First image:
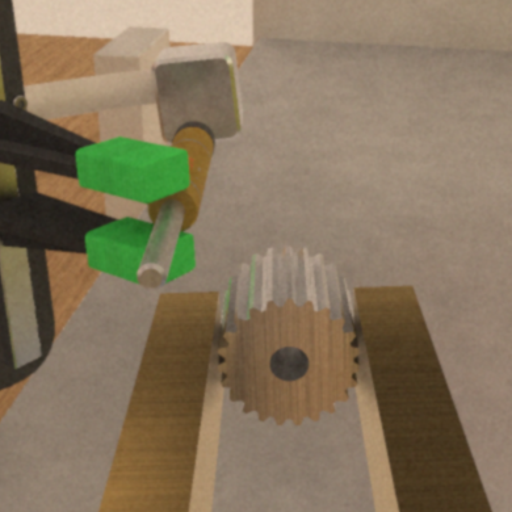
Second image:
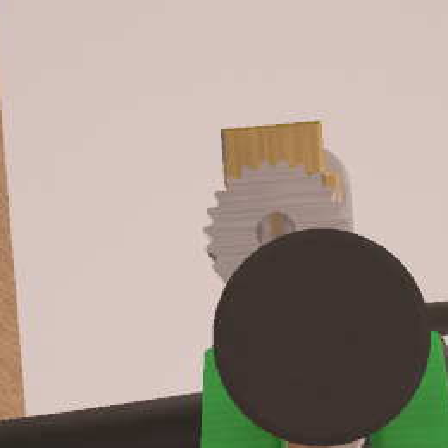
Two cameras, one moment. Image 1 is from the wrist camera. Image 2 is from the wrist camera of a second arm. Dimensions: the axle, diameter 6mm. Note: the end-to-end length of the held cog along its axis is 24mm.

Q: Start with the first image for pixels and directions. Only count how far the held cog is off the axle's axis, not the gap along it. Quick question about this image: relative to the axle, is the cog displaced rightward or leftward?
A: It's displaced rightward.
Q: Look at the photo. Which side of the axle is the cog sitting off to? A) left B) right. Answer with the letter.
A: B
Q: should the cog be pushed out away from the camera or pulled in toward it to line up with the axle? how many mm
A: pulled in toward the camera, 1.7 mm
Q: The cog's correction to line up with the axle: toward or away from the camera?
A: Toward
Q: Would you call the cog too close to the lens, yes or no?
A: No
